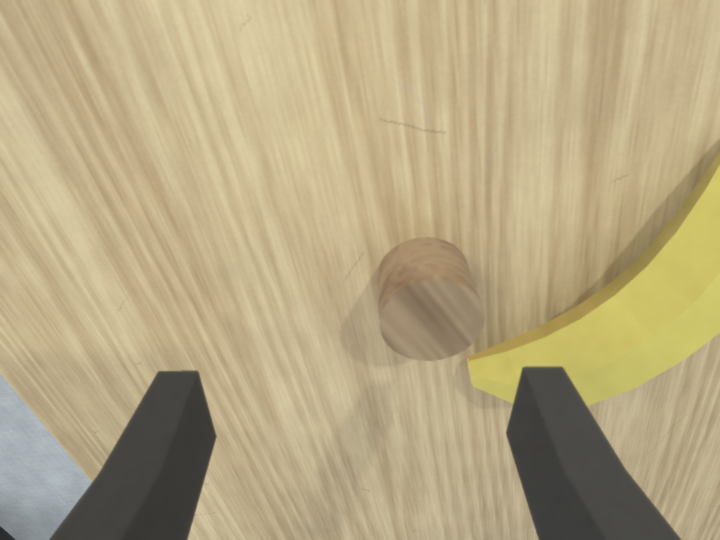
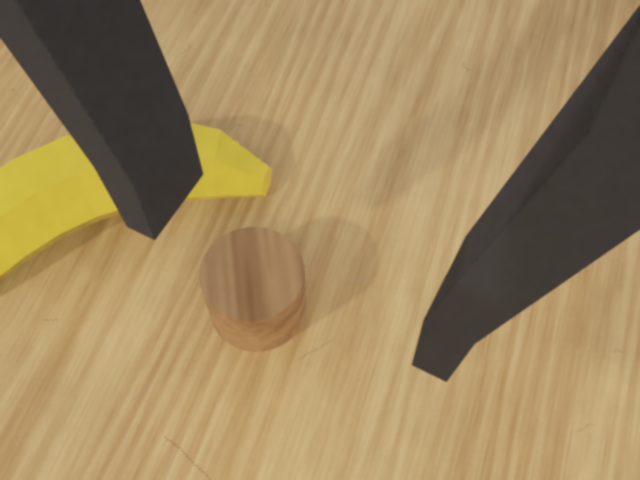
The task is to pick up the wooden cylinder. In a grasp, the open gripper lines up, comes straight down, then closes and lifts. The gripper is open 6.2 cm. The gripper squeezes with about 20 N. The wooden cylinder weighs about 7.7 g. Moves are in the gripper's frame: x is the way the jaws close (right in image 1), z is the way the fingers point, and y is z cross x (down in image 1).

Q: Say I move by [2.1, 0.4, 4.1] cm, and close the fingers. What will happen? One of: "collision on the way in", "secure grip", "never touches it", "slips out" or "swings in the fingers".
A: secure grip

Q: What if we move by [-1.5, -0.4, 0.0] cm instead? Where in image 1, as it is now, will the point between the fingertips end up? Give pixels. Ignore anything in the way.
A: [286, 392]

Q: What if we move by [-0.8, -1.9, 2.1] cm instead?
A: [323, 271]

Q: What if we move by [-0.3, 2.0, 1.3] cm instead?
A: [350, 416]

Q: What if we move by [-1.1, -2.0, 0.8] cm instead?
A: [304, 299]
